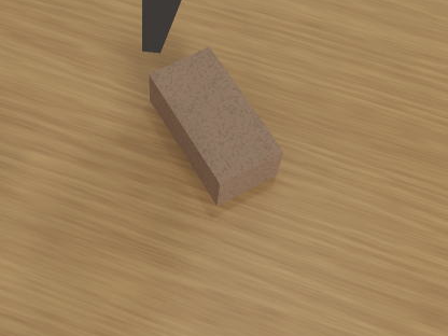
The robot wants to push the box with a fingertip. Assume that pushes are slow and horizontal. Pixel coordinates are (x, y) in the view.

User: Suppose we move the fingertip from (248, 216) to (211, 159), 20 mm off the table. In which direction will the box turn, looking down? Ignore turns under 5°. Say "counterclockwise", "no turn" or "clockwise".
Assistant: clockwise
